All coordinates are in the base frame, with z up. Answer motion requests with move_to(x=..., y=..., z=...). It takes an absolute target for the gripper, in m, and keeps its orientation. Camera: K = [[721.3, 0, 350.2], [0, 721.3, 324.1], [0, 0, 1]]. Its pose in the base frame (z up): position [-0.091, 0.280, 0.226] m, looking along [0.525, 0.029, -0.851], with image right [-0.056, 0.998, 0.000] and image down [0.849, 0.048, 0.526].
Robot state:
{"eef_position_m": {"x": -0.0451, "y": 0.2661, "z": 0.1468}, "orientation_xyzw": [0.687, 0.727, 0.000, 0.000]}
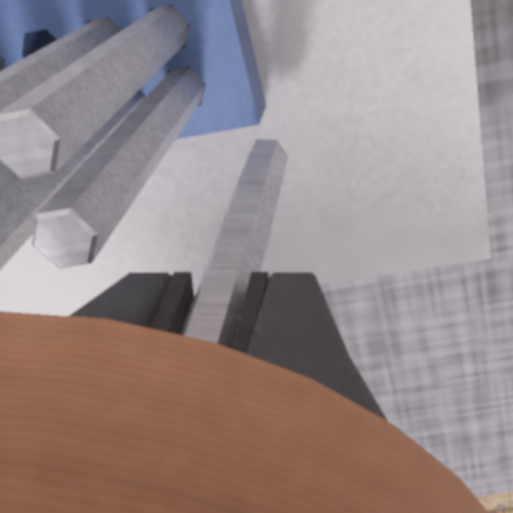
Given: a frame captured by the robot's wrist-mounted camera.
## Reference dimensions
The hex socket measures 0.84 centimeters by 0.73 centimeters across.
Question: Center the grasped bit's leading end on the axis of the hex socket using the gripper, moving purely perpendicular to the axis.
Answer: move_to(x=-0.0595, y=0.2247, z=0.1468)

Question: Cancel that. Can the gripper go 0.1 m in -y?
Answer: move_to(x=-0.0451, y=0.1661, z=0.1468)
